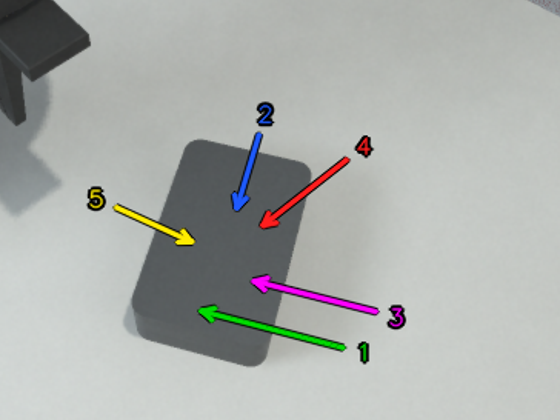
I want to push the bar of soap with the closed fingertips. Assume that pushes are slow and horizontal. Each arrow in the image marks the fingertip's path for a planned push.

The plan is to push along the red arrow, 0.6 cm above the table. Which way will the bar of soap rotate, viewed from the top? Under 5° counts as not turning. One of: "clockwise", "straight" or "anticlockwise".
straight
